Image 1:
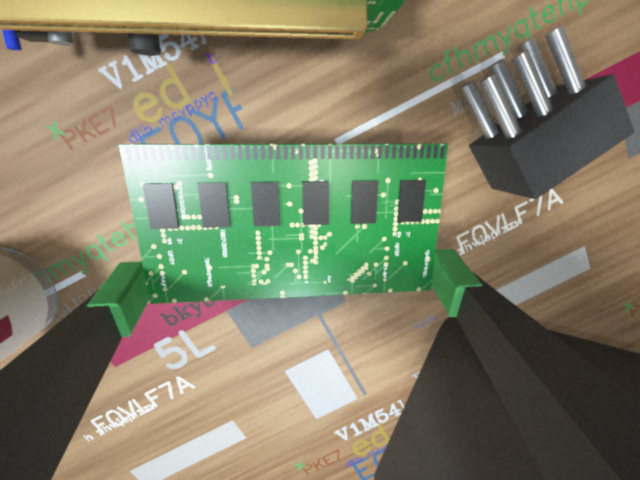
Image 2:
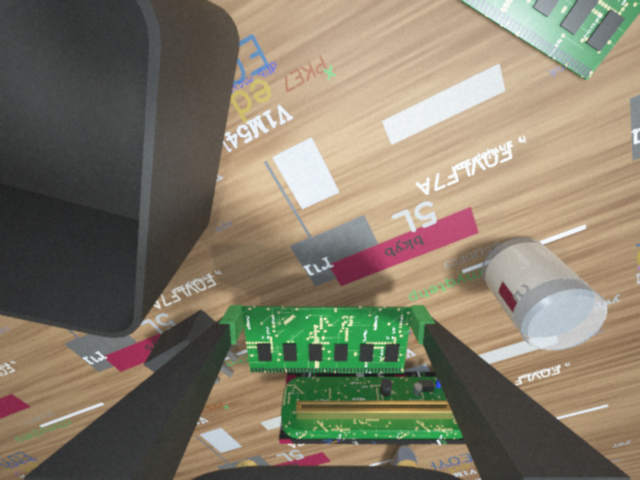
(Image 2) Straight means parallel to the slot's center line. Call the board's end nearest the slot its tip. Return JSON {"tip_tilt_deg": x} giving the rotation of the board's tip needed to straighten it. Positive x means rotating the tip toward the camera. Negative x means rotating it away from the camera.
{"tip_tilt_deg": -3.0}
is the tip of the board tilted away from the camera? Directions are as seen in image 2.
no
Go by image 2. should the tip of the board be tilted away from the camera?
yes
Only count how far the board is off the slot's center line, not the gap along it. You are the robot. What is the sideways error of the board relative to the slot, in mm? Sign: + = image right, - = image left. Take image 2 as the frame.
-28.9 mm
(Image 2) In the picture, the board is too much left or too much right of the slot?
Too much left
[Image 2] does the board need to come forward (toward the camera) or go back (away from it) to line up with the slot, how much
forward, 0.9 mm
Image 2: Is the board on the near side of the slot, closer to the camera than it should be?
No
